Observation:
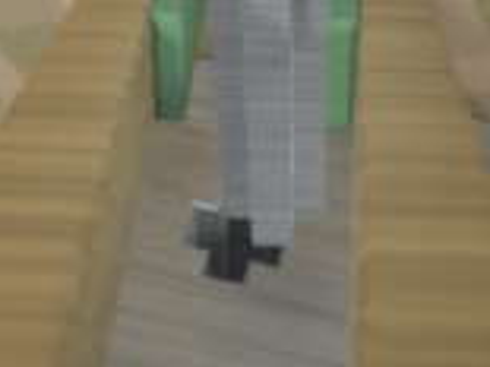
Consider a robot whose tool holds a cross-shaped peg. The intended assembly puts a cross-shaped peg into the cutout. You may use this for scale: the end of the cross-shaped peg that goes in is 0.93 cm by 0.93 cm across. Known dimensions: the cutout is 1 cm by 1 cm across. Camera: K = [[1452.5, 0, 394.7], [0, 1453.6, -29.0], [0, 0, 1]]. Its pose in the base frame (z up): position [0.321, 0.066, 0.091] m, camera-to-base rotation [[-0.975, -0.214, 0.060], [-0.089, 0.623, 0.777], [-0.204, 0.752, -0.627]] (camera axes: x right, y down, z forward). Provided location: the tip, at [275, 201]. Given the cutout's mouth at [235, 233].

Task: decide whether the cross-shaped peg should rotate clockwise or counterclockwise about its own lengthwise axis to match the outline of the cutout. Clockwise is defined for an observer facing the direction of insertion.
Clockwise
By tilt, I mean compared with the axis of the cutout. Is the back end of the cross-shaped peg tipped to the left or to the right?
left
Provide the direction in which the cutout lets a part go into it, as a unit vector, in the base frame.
[0.00, 1.00, 0.00]
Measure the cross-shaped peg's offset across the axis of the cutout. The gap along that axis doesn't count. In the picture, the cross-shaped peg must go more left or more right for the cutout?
More left
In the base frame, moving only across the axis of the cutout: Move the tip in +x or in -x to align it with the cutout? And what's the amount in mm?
+x, 4 mm
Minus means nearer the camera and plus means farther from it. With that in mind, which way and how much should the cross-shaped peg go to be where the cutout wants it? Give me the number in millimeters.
+2 mm
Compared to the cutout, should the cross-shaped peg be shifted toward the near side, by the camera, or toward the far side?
Toward the far side, 2 mm.
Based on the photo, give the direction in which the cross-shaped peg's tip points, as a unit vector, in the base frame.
[-0.03, 1.00, -0.03]
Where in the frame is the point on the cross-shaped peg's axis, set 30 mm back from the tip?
[270, 21]
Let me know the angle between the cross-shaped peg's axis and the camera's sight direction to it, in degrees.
28°
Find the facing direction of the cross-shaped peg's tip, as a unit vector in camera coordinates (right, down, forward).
[-0.05, 0.60, 0.80]
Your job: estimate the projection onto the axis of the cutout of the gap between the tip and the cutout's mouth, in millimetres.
10 mm
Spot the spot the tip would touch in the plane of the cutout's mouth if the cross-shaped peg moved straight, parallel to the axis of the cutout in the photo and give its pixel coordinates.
[272, 252]
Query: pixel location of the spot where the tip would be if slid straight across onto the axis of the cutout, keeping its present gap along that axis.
[236, 181]
